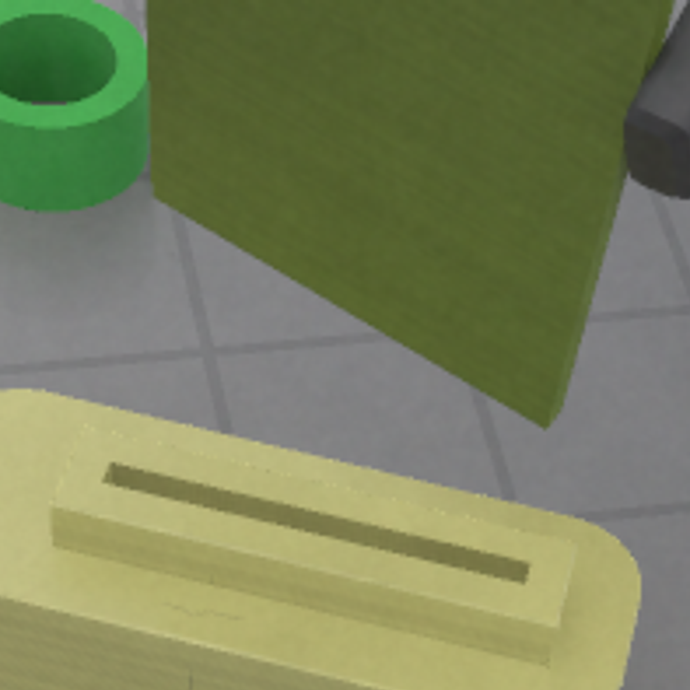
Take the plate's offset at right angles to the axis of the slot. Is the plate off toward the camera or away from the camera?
away from the camera
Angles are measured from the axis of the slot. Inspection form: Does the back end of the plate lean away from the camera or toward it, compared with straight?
The back end leans 9° toward the camera.
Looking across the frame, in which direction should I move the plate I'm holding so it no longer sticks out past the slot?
To the left.
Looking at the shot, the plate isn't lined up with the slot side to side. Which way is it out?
Right
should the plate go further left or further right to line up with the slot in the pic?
further left
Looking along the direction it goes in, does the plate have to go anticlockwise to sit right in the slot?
Yes
